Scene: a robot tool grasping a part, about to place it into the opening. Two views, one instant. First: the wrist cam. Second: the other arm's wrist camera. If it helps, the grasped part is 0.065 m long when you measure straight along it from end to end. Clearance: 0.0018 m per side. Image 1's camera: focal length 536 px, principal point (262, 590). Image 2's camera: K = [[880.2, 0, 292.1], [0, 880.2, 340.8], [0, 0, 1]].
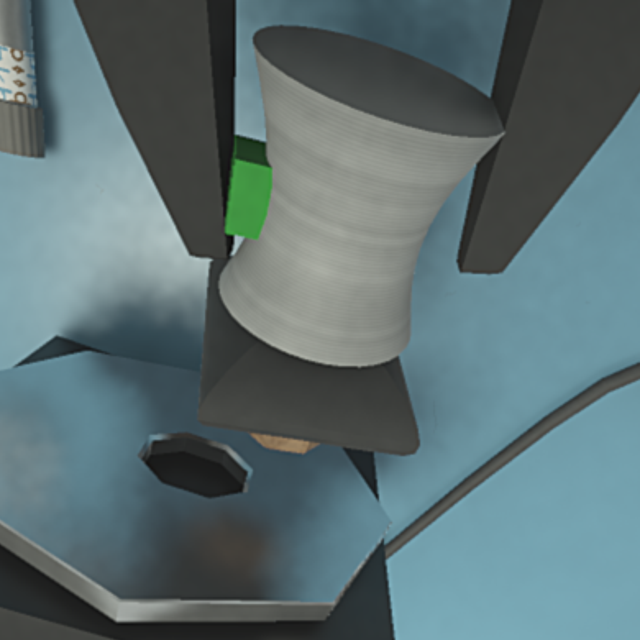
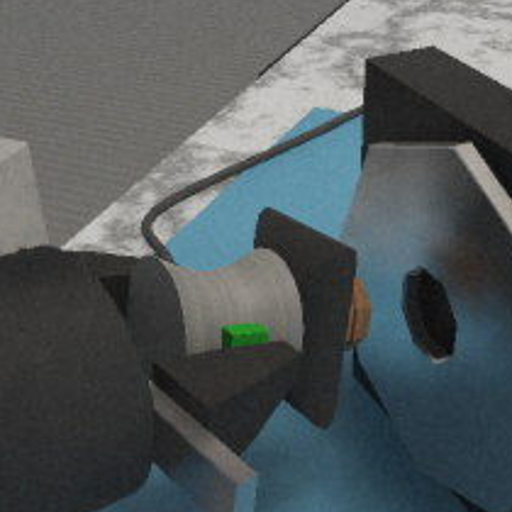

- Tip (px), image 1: (283, 419)
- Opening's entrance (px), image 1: (197, 462)
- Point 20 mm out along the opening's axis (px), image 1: (215, 391)
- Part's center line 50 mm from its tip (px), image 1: (350, 191)
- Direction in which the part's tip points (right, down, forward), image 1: [-0.20, 0.54, 0.82]
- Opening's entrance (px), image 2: (427, 315)
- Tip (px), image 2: (348, 309)
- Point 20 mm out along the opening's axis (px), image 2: (369, 333)
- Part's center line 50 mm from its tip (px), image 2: (203, 325)
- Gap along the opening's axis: 0.0173 m
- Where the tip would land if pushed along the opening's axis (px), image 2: (396, 295)
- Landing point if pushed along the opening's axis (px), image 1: (262, 477)
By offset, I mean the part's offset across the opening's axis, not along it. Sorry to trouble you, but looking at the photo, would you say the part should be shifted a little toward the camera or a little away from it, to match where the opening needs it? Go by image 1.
toward
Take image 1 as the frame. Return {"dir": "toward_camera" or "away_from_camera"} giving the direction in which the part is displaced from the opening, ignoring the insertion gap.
{"dir": "away_from_camera"}
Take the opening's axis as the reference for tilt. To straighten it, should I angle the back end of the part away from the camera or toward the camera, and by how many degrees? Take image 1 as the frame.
Away from the camera, 14 degrees
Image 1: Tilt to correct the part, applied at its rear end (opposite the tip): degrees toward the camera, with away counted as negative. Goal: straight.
-14°
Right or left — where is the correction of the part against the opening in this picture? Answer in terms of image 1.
Left
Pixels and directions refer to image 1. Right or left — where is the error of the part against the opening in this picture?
Right
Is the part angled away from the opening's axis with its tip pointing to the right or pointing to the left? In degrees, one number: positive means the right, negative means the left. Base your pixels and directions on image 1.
3
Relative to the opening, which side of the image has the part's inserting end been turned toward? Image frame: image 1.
Right
